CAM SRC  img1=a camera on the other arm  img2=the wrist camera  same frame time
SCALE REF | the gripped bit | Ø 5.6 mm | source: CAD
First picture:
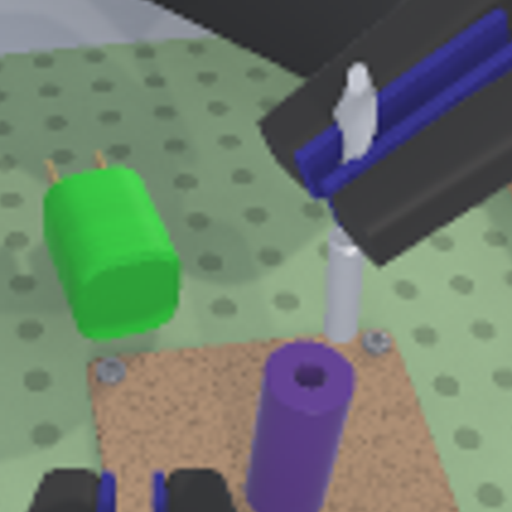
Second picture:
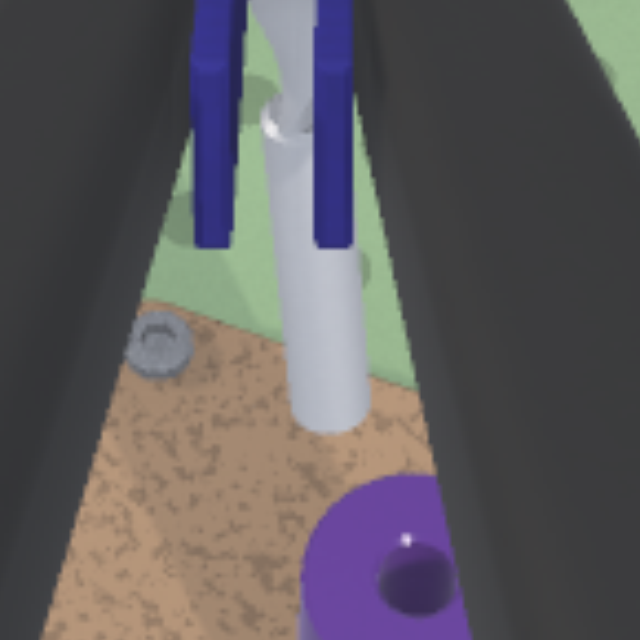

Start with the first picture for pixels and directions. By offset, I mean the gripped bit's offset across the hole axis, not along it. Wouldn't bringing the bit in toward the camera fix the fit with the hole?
No
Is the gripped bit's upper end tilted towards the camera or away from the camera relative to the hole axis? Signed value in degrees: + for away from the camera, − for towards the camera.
-12
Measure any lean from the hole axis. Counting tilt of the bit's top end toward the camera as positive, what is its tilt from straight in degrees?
12°
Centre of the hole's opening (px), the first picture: [310, 374]
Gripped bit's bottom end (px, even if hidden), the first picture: [340, 330]
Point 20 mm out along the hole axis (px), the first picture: [325, 301]
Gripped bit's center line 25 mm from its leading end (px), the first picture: [346, 246]
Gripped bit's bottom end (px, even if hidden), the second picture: [331, 408]
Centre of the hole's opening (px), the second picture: [417, 576]
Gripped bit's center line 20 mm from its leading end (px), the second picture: [311, 198]
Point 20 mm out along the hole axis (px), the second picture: [433, 440]
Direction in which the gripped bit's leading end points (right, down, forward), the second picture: [0.06, 0.81, 0.59]
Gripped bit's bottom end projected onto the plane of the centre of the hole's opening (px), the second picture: [322, 549]
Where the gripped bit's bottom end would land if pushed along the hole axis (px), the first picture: [323, 405]
